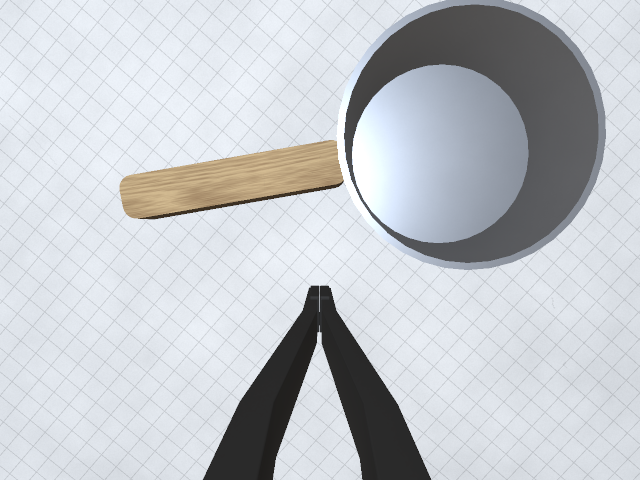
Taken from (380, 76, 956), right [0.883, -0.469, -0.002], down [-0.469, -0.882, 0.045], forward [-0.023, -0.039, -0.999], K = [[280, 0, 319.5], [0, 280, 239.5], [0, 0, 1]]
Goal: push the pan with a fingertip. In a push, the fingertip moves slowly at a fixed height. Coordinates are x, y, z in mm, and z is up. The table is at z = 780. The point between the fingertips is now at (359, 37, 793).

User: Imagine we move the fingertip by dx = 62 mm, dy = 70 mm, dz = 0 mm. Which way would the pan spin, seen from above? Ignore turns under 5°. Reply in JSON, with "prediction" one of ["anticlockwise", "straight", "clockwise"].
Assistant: {"prediction": "clockwise"}

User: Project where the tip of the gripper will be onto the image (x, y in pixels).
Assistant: (357, 145)

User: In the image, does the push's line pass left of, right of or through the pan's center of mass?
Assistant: Left of it
